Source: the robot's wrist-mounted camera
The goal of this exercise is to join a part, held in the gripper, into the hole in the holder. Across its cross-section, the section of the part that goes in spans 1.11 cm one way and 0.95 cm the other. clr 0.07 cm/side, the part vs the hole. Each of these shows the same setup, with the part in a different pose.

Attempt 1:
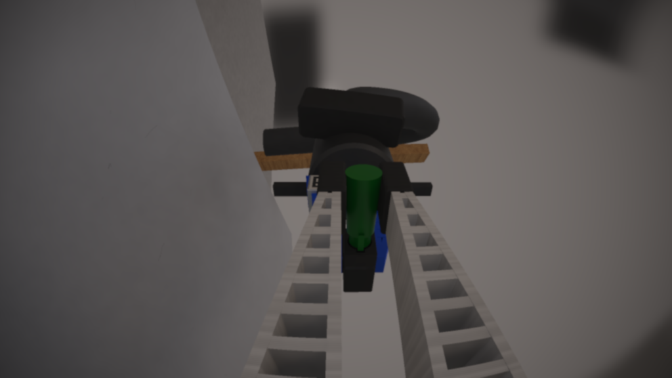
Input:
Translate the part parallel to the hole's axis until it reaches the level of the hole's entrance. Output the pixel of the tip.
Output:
(359,241)

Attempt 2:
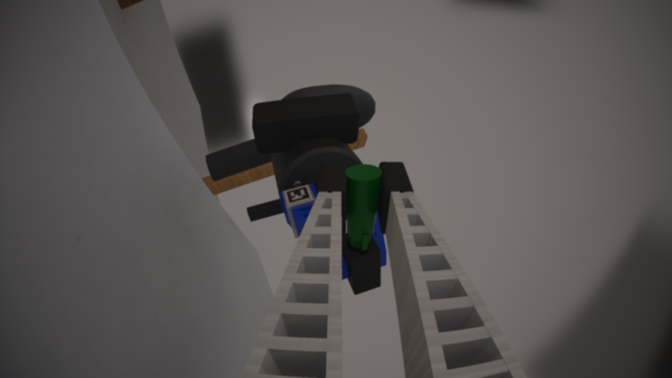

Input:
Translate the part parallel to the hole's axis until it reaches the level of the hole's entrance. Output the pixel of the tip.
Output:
(359,243)

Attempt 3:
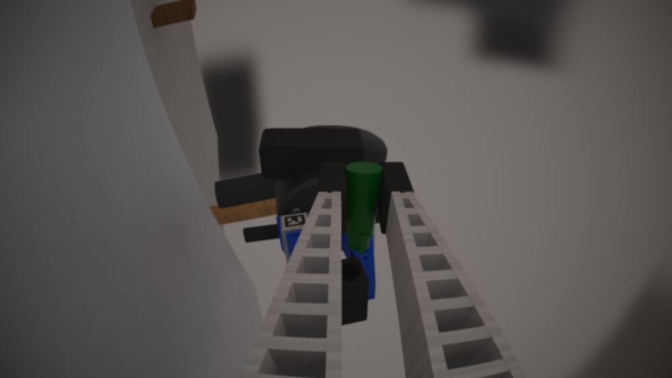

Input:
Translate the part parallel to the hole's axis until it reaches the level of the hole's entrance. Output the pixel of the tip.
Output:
(357,263)

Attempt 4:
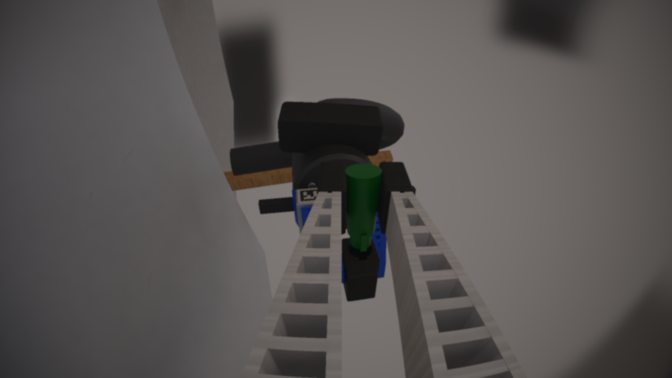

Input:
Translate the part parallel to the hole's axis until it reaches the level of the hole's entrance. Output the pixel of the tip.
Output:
(360,248)

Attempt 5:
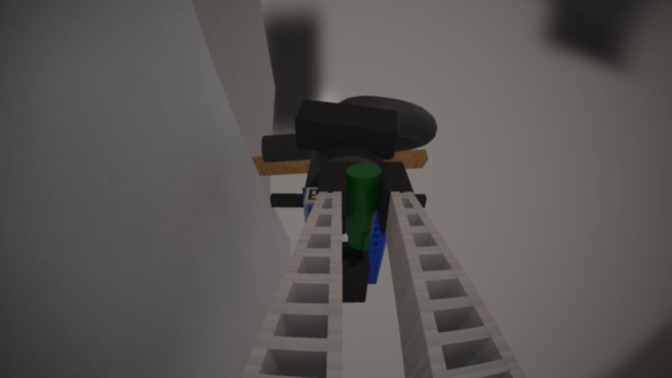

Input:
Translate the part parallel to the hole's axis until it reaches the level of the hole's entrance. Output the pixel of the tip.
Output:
(357,254)

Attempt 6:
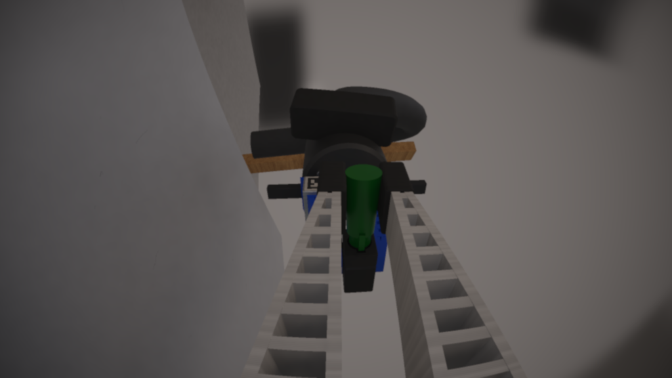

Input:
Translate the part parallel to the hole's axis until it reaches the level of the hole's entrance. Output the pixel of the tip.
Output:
(359,241)

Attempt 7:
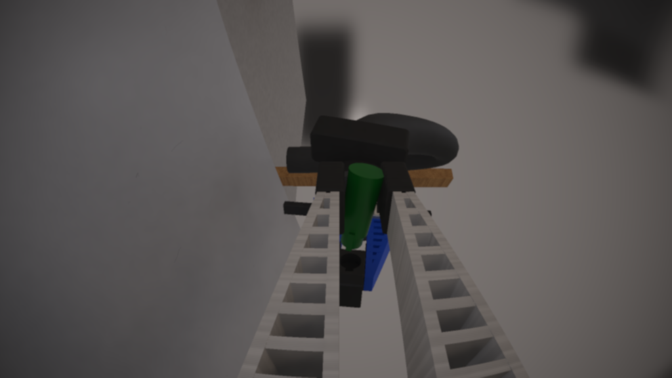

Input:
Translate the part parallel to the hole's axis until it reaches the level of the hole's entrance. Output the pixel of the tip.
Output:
(350,269)

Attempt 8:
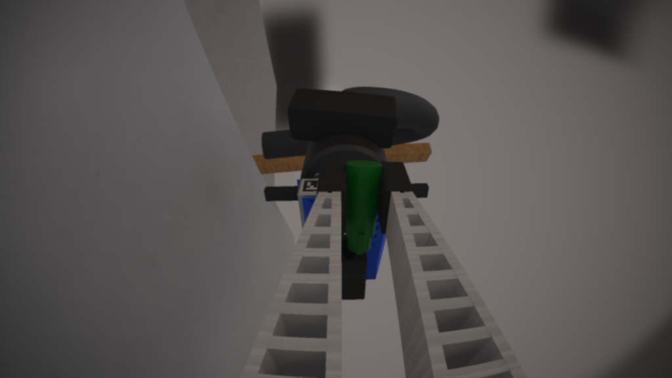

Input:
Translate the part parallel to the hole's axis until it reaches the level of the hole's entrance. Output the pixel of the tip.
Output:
(358,249)
